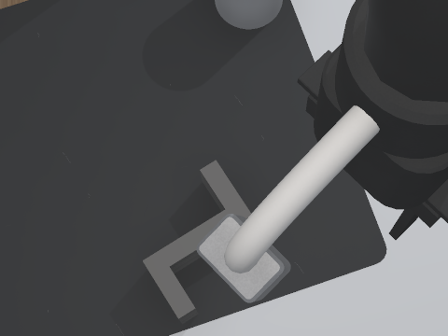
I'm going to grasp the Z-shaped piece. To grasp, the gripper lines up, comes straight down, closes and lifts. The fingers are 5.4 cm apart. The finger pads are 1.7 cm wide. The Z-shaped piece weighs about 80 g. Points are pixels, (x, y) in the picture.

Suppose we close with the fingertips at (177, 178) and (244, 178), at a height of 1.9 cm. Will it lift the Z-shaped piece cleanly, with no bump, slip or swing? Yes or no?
Yes
